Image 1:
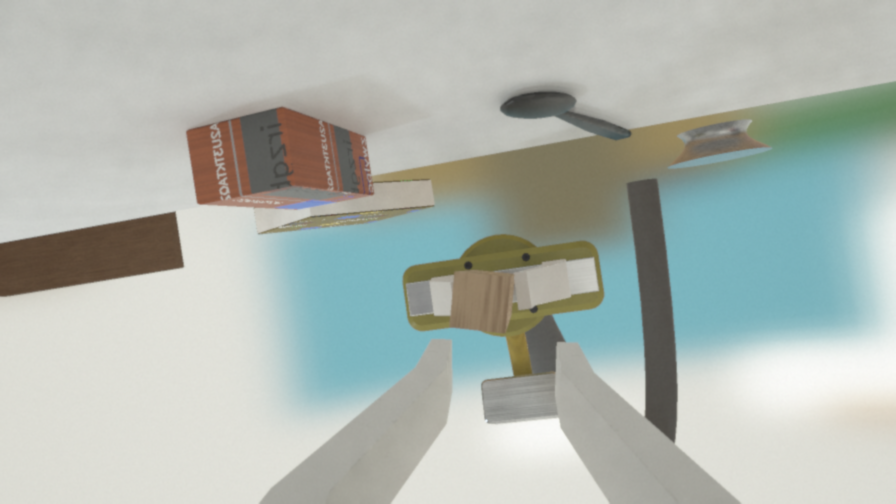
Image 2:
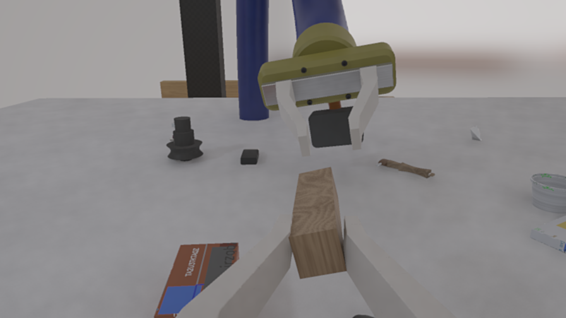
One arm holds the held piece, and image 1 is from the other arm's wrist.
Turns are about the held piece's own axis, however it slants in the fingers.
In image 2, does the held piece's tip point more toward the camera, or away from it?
Away
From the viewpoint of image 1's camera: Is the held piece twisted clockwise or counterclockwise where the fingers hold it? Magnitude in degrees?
Clockwise, 13.6°
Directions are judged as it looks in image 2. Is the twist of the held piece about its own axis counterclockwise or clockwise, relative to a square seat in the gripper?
Counterclockwise
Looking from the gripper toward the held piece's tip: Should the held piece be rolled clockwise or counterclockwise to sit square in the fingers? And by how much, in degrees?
Clockwise, 13.6°
